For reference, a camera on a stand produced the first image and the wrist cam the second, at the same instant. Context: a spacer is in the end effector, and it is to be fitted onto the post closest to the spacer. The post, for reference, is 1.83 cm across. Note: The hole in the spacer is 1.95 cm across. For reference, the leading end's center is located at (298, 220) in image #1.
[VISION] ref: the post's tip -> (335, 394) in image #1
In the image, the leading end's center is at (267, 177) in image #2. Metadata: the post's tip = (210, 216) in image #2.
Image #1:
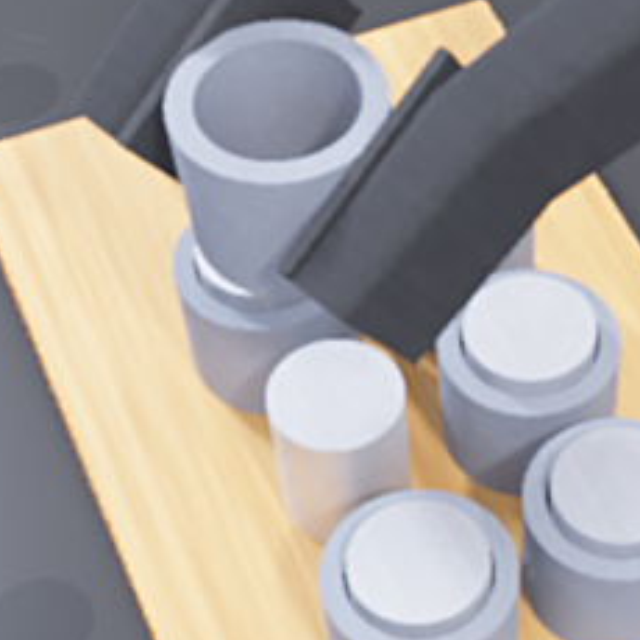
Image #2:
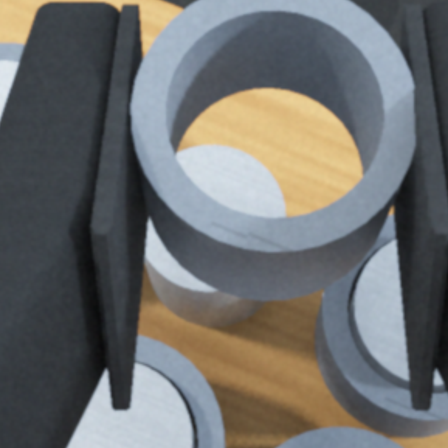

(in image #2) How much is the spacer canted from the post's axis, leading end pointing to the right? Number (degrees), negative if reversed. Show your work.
Leading end at (267, 177)
20 mm back along its center line: (275, 112)
If it were straight, that would be at (271, 114)
The difference has a component of 3.3 px to the right
At about 11.21 px/mm, that's 3.3 / 11.21 = 0.3 mm
Its back end leans asin(0.3 / 20) = 1° that way, so its leading end points to the left
=> -1
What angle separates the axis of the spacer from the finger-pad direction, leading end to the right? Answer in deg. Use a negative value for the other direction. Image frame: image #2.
-2
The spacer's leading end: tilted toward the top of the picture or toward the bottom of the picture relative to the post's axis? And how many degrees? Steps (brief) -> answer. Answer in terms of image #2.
Leading end at (267, 177)
20 mm back along its center line: (275, 112)
If it were straight, that would be at (271, 114)
The difference has a component of 2.5 px toward the top of the picture
At about 10.64 px/mm, that's 2.5 / 10.64 = 0.2 mm
Its back end leans asin(0.2 / 20) = 1° that way, so its leading end points toward the bottom of the picture
=> Down, 1 degree
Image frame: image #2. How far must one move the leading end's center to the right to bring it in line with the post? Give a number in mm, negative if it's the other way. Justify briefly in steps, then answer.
Leading end at (267, 177), post at (210, 216)
Gap along the axis ≈ 26.7 mm
Pushed straight on, it lands at (264, 240)
Its miss has a component of 53.6 px to the right
Scale that way ≈ 8.27 px/mm
Offset = 53.6 / 8.27 = 6.5 mm
=> -6.5
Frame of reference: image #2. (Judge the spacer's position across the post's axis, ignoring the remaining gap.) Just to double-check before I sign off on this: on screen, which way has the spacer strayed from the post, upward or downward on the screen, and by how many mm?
Downward, 2.9 mm
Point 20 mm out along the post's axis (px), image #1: (322, 297)
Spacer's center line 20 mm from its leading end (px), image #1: (278, 100)
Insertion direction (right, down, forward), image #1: [-0.04, 0.53, 0.85]
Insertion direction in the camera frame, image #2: [-0.02, 0.33, 0.94]
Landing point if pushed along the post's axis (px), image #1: (317, 355)
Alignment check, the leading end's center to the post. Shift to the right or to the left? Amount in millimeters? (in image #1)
Right, 1.7 mm
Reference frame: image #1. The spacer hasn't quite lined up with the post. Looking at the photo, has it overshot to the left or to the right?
It has overshot to the left.
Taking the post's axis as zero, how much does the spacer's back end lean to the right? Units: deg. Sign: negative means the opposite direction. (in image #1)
-1
